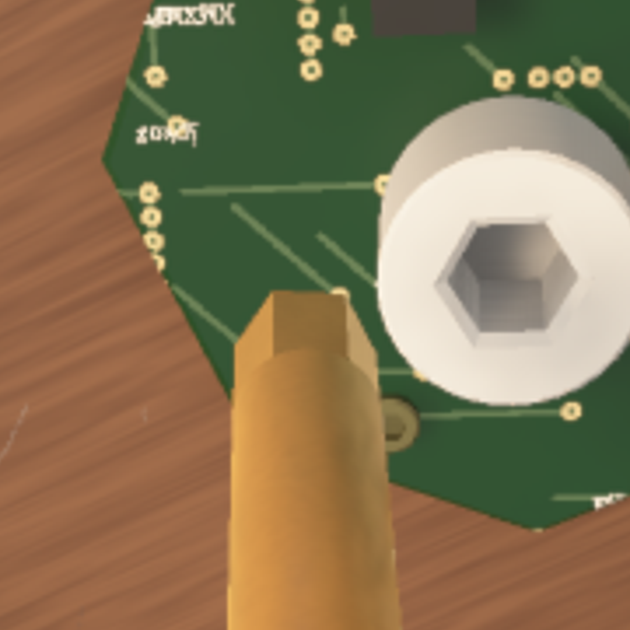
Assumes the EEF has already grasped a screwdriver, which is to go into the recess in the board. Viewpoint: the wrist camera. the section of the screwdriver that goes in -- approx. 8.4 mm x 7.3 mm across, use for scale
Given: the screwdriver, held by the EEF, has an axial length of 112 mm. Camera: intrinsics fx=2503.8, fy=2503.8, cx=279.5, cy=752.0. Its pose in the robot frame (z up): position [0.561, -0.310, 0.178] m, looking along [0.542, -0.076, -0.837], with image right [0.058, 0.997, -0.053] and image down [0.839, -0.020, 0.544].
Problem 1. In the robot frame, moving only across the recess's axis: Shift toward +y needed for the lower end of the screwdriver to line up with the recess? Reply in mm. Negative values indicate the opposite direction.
13

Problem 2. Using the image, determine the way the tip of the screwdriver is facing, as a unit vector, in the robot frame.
[0.00, -0.06, -1.00]

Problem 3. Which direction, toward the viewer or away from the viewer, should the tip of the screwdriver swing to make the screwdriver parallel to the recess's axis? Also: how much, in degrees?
0°

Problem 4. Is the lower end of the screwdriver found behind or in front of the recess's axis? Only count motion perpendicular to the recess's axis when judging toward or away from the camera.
in front

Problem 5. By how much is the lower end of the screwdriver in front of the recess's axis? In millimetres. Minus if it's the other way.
5

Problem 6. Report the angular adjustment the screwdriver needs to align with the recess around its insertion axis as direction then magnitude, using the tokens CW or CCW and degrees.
CCW 6

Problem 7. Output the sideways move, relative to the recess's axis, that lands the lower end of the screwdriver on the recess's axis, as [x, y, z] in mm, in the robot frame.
[5.4, 12.9, 0.0]

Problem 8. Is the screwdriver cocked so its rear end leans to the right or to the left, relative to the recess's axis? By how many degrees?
3° right

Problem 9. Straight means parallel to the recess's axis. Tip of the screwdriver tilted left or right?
Left

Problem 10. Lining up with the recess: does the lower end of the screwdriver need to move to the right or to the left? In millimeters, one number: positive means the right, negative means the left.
13

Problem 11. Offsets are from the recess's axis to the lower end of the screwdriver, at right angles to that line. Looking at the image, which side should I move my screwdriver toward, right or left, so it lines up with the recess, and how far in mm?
Right, 13 mm

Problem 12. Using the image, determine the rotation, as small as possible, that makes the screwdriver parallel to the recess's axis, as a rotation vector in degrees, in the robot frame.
[3, 0, 0]
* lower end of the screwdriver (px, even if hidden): (305, 346)
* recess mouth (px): (513, 283)
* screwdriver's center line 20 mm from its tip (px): (310, 498)
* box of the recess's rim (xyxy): [450, 227, 575, 337]
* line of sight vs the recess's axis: 22°
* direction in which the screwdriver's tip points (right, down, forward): [0.00, -0.54, 0.84]
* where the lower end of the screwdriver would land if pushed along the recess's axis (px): (319, 214)
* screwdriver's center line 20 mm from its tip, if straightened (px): (288, 500)
